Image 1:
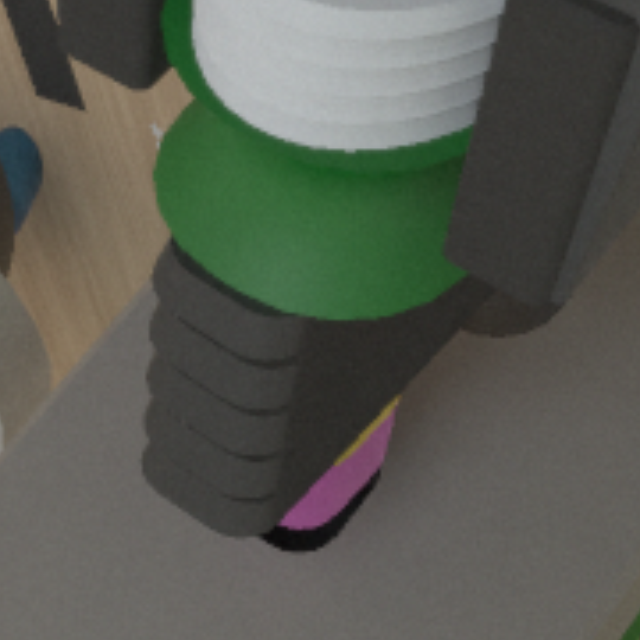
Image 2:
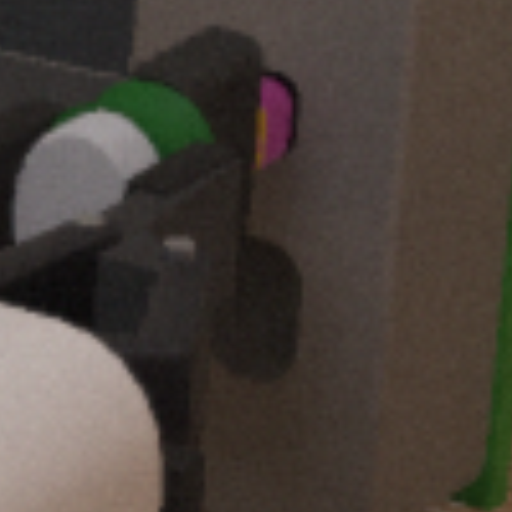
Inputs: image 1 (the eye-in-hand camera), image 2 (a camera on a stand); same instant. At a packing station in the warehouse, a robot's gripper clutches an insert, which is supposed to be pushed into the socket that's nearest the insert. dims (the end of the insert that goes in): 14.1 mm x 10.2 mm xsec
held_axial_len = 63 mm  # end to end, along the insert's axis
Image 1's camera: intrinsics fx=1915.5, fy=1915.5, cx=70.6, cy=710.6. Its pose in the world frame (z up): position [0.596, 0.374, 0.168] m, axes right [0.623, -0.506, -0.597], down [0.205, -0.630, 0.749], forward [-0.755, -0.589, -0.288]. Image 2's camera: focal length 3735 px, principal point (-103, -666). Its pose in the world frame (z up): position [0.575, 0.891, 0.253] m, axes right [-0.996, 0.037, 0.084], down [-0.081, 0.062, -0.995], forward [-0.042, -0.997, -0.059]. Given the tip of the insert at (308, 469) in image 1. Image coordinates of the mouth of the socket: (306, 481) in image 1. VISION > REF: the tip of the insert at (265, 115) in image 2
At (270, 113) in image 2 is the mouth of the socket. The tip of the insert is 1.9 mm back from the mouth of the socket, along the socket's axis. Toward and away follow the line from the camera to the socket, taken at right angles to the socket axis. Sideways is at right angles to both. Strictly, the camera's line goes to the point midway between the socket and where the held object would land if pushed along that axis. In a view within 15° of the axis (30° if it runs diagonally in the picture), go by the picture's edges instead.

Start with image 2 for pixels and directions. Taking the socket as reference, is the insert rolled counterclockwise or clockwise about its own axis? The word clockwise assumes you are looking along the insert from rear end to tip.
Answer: Clockwise
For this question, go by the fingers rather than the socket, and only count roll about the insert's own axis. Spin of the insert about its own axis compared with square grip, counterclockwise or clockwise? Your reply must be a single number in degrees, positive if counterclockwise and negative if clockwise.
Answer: -3.1
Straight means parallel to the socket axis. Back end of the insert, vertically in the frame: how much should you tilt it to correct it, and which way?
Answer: 5.6°, up
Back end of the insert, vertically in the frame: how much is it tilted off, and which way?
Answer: 5.6°, down
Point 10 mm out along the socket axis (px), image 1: (316, 423)
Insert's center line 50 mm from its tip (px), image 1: (392, 28)
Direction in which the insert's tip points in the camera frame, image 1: [0.00, 0.47, 0.89]
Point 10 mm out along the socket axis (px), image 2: (241, 123)
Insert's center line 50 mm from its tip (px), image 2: (116, 202)
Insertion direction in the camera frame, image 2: [0.57, 0.00, 0.82]
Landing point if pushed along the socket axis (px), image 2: (271, 113)
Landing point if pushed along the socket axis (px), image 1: (306, 480)
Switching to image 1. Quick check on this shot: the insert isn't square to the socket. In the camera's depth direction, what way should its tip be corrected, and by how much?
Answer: Away from the camera, 5.6°
